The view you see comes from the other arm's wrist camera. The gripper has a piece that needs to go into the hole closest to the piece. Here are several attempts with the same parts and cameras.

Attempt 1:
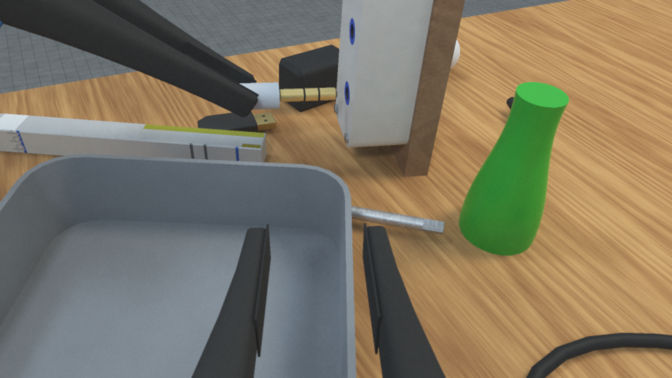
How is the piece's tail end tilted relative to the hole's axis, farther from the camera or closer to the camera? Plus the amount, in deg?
0 degrees
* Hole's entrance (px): [347, 93]

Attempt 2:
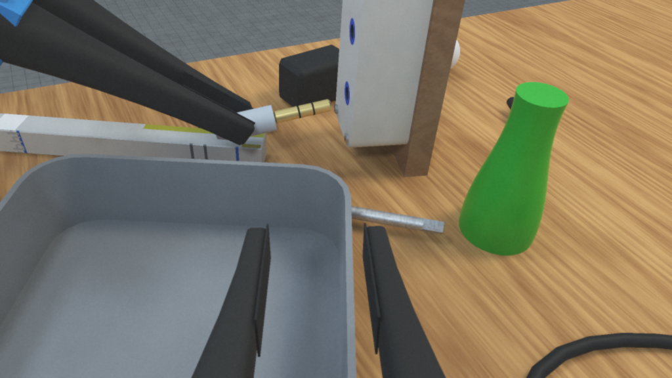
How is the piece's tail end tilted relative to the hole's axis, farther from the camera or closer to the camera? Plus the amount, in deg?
Farther, 3 degrees
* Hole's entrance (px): [347, 93]

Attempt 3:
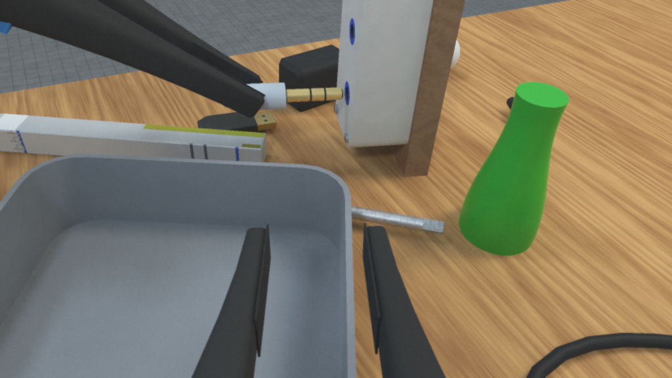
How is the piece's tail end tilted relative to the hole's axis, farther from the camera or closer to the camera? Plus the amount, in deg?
0 degrees
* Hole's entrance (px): [347, 93]
